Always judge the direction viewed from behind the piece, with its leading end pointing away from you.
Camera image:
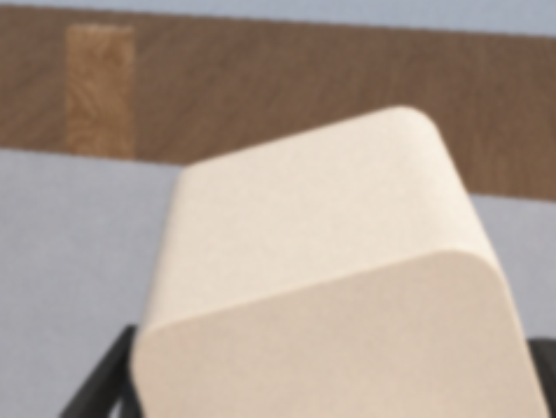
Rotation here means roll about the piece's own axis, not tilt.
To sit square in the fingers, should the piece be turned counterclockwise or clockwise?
clockwise

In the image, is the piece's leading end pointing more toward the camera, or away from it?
away
